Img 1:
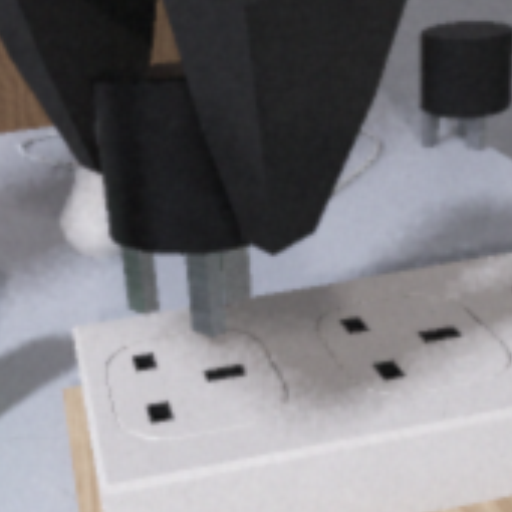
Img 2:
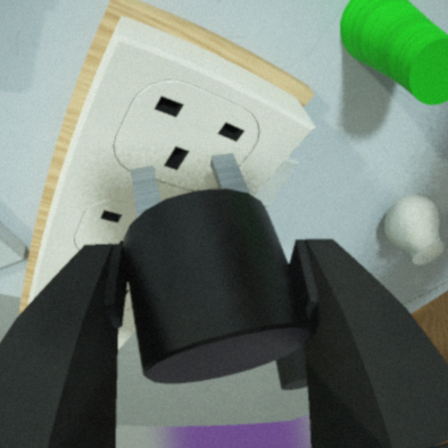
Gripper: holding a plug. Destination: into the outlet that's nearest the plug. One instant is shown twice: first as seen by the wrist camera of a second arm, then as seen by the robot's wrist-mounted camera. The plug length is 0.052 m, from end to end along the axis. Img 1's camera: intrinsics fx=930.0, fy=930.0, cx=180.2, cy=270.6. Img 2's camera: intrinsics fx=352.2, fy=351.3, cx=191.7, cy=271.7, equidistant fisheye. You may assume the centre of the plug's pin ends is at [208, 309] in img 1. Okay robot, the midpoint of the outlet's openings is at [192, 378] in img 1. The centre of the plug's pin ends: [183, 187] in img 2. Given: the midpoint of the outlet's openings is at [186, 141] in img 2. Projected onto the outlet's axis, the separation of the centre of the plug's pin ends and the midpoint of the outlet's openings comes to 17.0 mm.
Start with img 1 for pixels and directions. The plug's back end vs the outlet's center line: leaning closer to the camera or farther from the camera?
Farther

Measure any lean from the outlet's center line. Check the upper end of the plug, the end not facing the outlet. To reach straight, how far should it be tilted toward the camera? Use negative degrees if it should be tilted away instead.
8°

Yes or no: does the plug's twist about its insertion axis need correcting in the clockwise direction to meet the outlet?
Yes

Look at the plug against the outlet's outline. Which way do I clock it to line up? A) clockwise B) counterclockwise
A

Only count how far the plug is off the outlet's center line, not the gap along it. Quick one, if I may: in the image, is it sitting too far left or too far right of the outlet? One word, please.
right

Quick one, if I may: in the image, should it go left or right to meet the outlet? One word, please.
left
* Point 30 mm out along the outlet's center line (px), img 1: [180, 259]
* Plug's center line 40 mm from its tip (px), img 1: [192, 128]
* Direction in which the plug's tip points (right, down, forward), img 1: [0.09, 0.95, 0.29]
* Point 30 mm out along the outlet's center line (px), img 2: [197, 207]
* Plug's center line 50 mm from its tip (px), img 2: [227, 351]
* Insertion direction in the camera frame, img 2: [-0.10, -0.83, 0.55]
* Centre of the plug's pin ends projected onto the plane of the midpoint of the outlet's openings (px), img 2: [179, 152]
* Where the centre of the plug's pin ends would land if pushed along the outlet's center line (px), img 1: [214, 375]

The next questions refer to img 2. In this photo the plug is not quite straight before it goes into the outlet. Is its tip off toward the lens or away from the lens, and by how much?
Toward the lens, 6°

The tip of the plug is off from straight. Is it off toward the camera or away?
toward
